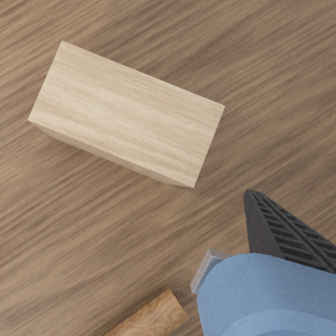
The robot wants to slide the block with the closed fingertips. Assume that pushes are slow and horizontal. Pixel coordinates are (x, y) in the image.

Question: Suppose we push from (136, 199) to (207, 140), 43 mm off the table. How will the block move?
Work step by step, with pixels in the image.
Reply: In the image, it goes mostly right.
The center of mass is at (121, 123).
The push's line passes below the center of mass.
Pushing right, below the center of mass, turns it counterclockwise.
Answer: It slides, and turns counterclockwise by about 30° (seen from above).
